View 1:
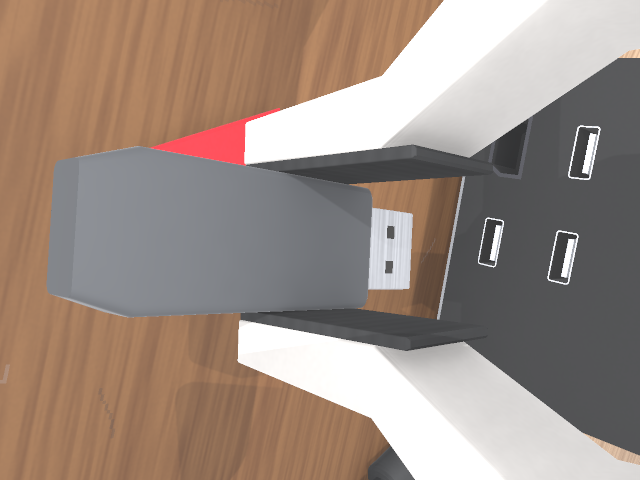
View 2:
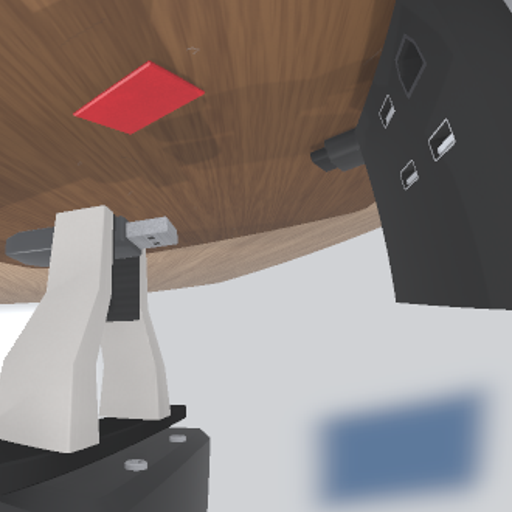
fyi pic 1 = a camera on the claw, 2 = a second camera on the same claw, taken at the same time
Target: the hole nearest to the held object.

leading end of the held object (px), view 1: (400, 250)
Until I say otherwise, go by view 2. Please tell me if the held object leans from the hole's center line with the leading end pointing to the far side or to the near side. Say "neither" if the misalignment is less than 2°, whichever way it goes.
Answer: neither
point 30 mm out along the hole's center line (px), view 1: (509, 257)
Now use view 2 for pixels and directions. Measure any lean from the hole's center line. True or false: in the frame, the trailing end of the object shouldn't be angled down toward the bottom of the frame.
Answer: False
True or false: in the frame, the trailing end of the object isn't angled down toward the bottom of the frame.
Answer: True
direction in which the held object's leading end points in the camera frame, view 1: [0.70, 0.06, 0.71]
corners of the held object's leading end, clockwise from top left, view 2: (166, 215), (177, 230), (178, 244), (167, 231)
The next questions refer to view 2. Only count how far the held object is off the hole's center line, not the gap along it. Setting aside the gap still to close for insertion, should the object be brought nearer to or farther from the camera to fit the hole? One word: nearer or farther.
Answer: farther
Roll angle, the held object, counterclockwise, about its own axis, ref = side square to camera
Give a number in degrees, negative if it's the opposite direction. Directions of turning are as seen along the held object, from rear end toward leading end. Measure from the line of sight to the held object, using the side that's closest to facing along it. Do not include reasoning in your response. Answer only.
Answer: 21
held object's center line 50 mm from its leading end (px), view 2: (26, 250)
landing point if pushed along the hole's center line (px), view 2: (410, 174)
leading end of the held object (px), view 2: (172, 230)
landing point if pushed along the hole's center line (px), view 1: (563, 252)
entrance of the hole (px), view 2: (408, 175)
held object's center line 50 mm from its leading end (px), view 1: (101, 229)
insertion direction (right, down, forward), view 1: [0.68, 0.02, 0.74]
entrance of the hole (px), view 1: (562, 257)
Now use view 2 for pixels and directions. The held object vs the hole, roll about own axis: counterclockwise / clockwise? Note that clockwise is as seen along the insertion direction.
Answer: counterclockwise
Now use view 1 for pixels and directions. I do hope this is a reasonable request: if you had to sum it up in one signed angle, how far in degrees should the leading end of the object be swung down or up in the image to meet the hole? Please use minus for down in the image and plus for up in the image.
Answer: +2°
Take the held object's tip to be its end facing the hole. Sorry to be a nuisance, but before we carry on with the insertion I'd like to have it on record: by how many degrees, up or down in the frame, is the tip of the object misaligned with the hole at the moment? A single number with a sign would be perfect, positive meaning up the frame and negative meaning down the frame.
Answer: -2°
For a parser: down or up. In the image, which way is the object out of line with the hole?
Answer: up
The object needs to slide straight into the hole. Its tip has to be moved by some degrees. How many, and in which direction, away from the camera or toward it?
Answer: 2 degrees, away from the camera.
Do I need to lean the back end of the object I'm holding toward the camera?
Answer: Yes.
